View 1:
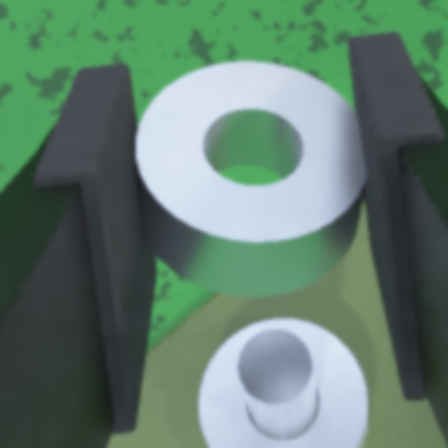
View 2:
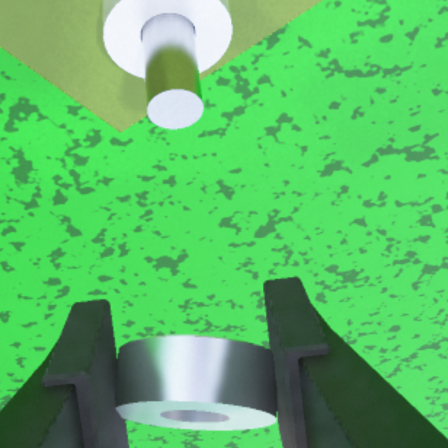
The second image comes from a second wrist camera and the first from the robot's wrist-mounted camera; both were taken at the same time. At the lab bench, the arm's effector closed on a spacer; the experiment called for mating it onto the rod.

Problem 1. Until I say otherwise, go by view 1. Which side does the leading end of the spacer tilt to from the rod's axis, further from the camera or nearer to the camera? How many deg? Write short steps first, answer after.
Leading end at (247,203)
10 mm back along its center line: (253,141)
If it were straight, that would be at (240,167)
The difference has a component of 25.3 px further from the camera
At about 9.25 px/mm, that's 25.3 / 9.25 = 2.7 mm
Its rear end leans asin(2.7 / 10) = 16° that way, so its leading end points nearer to the camera
Final answer: 16° nearer

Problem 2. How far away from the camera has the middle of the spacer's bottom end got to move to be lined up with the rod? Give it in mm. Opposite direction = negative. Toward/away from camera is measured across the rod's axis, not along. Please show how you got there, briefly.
View 1: leading end at (247,203), rod at (274,366)
View 2: leading end at (198,354), rod at (175,109)
Let g be the gap along the axis, d the offset away from view 1's camera, and s the offset to the right in view 1
s ≈ 0.9 mm
In view 1 it looks 16.6 mm out along the axis: 0.26 g + 0.96 d - 0.01 s = 16.6
In view 2 it looks 36.4 mm out along the axis: 0.72 g + 0.69 d + 0.1 s = 36.4
Solving: g = 45.7 mm, d = 4.9 mm
Final answer: -4.9

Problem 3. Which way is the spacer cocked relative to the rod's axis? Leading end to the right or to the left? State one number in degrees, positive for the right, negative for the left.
-11

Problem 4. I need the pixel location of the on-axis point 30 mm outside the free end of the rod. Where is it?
(259,294)

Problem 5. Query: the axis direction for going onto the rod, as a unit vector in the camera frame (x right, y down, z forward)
[0.08, 0.53, 0.85]

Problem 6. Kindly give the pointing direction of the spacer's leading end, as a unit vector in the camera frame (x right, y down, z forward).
[-0.06, 0.76, 0.64]

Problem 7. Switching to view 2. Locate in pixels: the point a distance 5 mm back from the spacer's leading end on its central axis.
(196,387)

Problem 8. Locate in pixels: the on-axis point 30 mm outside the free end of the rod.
(189,249)

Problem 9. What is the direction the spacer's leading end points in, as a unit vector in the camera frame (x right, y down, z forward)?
[0.05, -0.93, 0.37]

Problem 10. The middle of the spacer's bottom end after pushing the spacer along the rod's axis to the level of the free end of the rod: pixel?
(176,128)

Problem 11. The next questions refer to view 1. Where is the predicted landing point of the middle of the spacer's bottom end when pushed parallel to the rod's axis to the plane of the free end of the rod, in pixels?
(273,328)
